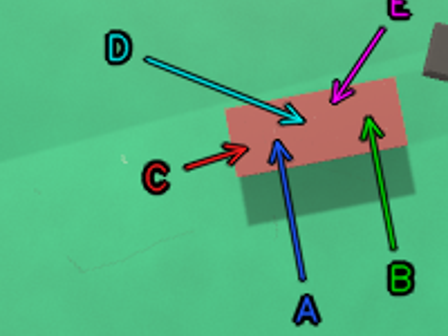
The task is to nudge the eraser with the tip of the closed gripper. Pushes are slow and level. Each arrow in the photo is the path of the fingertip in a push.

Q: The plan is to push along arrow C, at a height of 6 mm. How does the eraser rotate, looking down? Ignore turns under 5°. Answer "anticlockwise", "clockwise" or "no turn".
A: no turn
